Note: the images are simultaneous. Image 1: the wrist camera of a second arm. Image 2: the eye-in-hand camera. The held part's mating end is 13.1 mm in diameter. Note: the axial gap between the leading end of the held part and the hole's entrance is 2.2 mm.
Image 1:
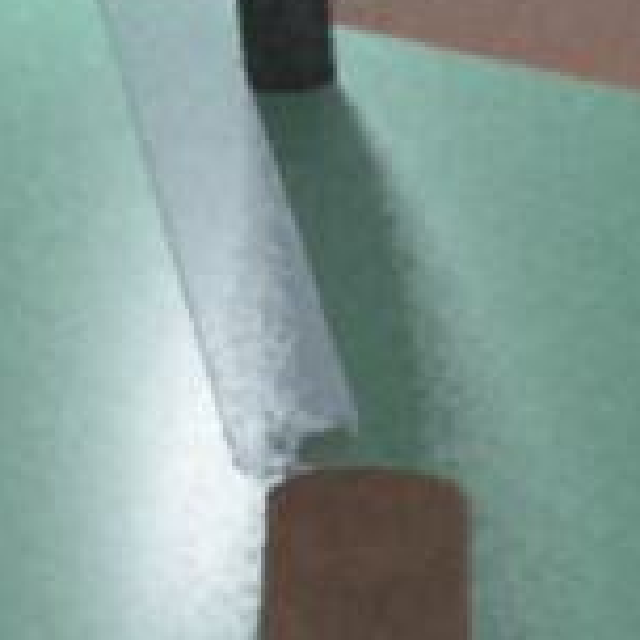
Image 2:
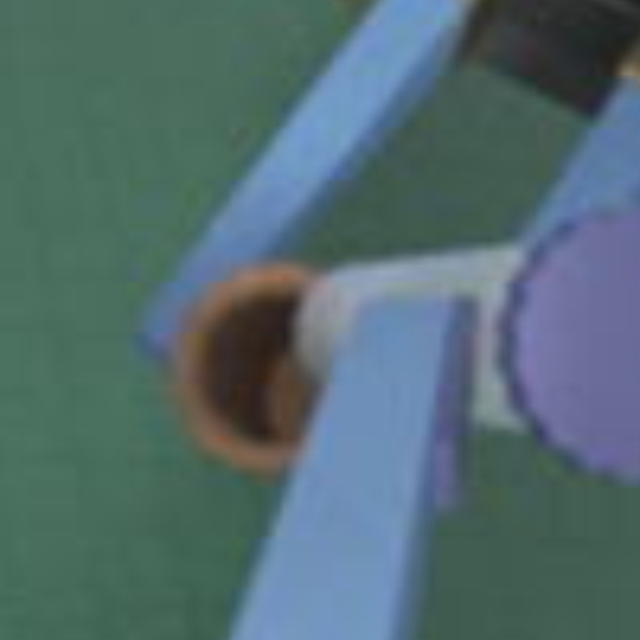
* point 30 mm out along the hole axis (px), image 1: (368, 240)
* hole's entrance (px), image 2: (272, 365)
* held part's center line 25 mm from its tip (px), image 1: (232, 237)
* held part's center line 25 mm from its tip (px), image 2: (406, 332)
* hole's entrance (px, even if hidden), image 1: (366, 497)

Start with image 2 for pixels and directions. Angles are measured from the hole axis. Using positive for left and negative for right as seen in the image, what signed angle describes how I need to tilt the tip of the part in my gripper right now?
-17°

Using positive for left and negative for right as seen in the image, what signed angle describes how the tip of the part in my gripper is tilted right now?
17°

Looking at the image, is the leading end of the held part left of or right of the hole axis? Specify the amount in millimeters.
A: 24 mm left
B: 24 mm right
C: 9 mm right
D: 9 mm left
C

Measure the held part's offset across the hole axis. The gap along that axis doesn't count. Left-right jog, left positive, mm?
9 mm
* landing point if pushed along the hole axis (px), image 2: (362, 332)

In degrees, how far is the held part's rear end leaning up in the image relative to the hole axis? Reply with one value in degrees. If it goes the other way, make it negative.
-6

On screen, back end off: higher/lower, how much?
Lower, 6°
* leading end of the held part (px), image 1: (299, 454)
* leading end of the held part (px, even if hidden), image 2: (359, 330)
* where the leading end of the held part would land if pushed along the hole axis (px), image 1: (298, 475)
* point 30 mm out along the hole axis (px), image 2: (221, 336)

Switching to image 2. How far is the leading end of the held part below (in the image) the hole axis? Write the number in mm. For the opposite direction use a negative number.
-3
